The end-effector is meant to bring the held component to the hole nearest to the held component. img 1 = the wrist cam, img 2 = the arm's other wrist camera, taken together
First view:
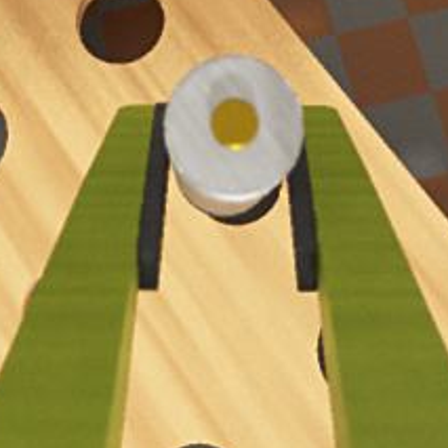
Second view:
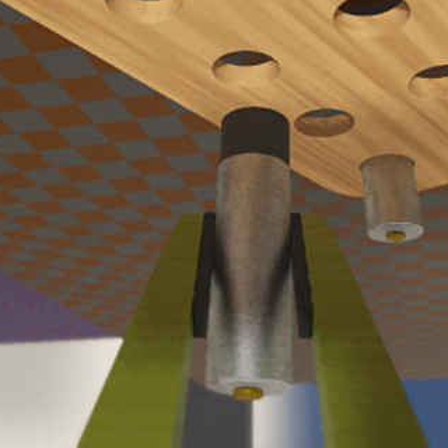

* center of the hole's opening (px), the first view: [235, 174]
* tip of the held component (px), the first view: [222, 165]
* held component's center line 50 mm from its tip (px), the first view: [234, 124]
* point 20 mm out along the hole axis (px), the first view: [236, 159]
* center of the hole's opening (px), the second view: [245, 69]
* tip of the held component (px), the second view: [255, 123]
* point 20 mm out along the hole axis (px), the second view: [245, 152]
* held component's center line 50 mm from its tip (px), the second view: [248, 389]
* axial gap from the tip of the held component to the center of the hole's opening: 13.2 mm
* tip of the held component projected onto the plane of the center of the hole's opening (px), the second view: [255, 69]
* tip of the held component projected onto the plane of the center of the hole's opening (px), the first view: [222, 175]
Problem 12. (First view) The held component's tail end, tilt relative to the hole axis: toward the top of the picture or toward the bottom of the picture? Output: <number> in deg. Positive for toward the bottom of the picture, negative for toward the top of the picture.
2
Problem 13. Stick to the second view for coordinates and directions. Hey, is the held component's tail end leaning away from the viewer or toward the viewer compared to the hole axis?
toward
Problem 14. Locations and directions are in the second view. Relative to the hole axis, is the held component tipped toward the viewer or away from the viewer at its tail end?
toward
